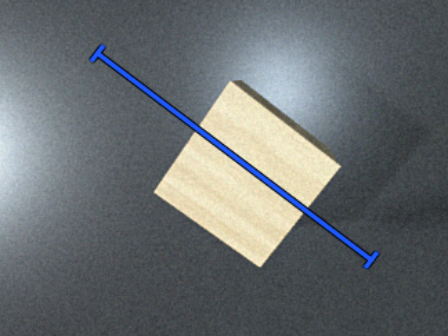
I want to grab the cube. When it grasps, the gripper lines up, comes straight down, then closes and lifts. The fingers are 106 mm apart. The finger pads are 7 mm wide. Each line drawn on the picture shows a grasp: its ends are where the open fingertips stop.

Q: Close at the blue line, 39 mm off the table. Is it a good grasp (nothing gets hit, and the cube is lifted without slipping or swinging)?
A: Yes
